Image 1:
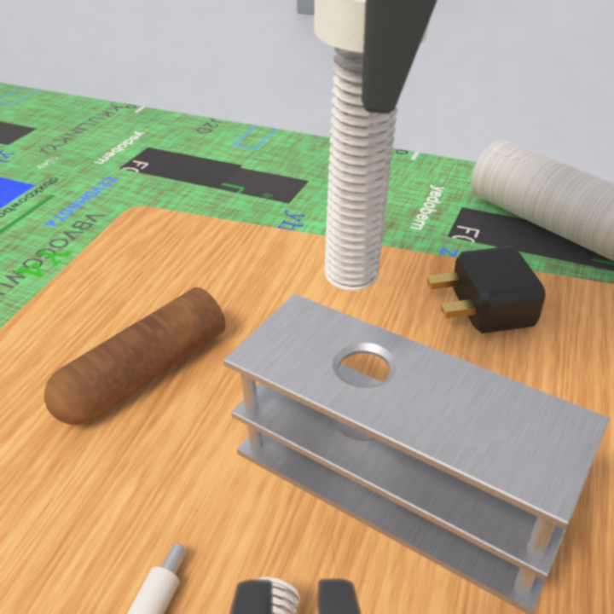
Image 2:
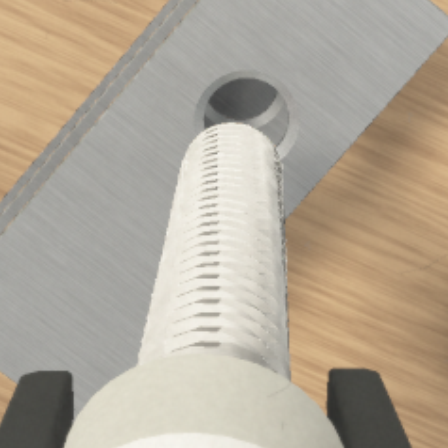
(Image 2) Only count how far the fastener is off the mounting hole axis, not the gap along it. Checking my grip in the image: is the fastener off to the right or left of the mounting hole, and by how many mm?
Left, 3.6 mm
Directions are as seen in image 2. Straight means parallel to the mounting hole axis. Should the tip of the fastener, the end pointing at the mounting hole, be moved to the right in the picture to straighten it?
No
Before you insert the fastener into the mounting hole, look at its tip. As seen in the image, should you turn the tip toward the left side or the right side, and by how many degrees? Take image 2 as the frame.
The left side, 4.2 degrees
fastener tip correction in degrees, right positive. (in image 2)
-4.2
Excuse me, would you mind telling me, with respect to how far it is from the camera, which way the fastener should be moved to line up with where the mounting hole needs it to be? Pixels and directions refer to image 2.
Farther from the camera
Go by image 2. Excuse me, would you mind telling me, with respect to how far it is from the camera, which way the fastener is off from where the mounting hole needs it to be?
Too near the camera
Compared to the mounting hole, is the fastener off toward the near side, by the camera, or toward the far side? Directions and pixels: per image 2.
Toward the near side, 6.3 mm.
